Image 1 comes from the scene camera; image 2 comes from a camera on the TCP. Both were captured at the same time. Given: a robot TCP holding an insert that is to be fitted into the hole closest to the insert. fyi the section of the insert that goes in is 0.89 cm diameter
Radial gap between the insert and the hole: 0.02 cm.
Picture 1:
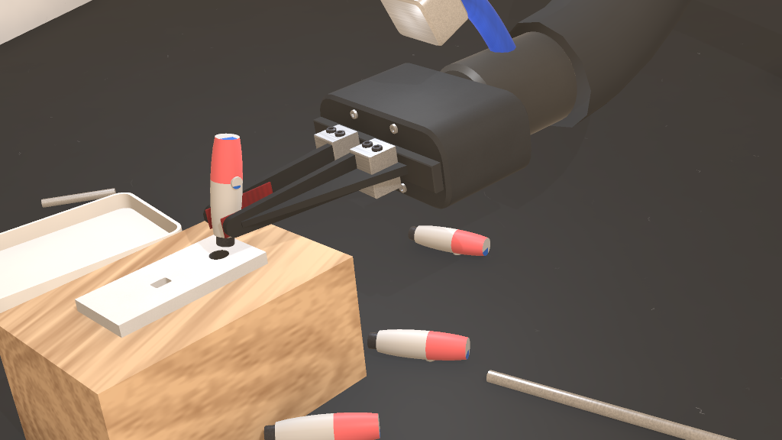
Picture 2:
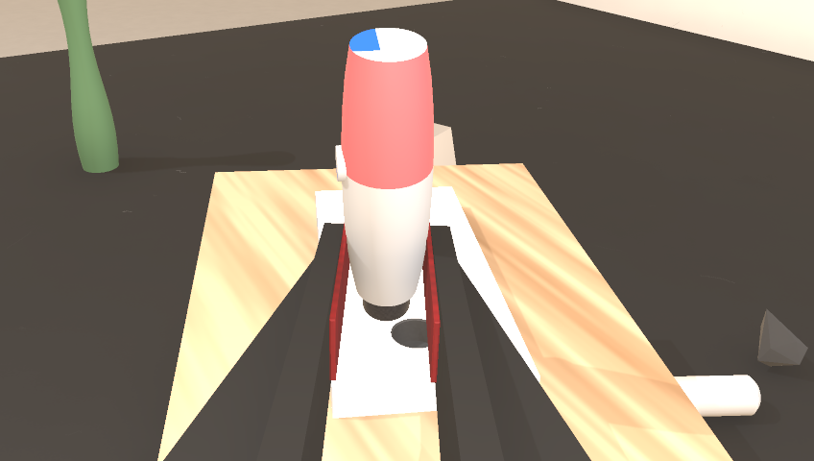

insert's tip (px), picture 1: (225, 244)
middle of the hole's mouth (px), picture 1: (218, 254)
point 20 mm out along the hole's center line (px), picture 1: (212, 217)
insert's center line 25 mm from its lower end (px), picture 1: (226, 194)
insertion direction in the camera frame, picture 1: [0.09, 0.90, 0.43]
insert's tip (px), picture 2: (386, 305)
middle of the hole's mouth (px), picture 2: (416, 332)
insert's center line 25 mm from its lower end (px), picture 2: (387, 199)
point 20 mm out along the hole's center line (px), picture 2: (420, 244)
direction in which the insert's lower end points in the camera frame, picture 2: [-0.02, 0.78, 0.63]
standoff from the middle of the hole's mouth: 7.4 mm
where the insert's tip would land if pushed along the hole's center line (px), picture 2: (385, 336)
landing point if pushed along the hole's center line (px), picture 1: (227, 257)
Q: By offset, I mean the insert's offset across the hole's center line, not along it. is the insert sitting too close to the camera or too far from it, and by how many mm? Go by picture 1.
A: too close to the camera, 4.8 mm
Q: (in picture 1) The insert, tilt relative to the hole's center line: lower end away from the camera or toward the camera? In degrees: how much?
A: 4° toward
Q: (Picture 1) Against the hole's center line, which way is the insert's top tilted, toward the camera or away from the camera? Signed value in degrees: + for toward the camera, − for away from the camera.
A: -4
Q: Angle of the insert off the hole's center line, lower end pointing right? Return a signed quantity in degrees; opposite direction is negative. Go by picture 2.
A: 0
